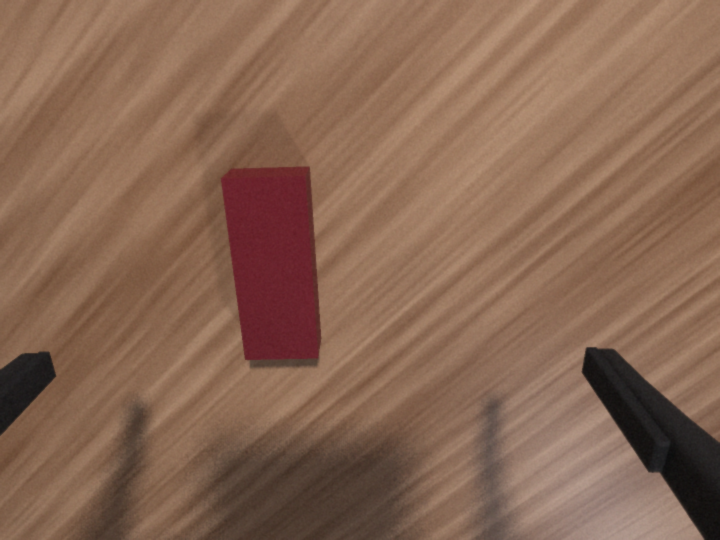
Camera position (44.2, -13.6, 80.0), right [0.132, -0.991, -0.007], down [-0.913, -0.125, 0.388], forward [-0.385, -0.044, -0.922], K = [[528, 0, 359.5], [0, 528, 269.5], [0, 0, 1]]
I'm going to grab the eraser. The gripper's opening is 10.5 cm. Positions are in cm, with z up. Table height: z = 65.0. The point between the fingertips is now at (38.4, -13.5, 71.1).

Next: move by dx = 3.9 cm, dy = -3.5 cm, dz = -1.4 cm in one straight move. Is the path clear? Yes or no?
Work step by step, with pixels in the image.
Path of the gripper's tip: (316, 361) to (518, 175)
Height above the table: 6.1 cm to 4.6 cm
Nothing is in the way.
Answer: Yes
